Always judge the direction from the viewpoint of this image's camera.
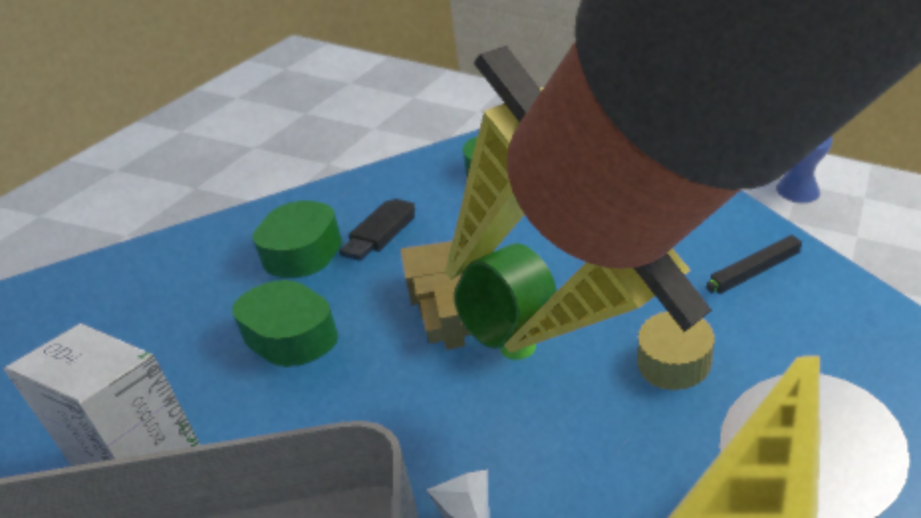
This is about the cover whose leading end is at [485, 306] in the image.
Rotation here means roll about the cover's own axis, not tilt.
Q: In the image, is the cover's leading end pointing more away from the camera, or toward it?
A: toward
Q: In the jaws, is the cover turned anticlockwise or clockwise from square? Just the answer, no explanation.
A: anticlockwise
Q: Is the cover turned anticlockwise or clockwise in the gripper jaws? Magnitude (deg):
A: 8.8 degrees anticlockwise
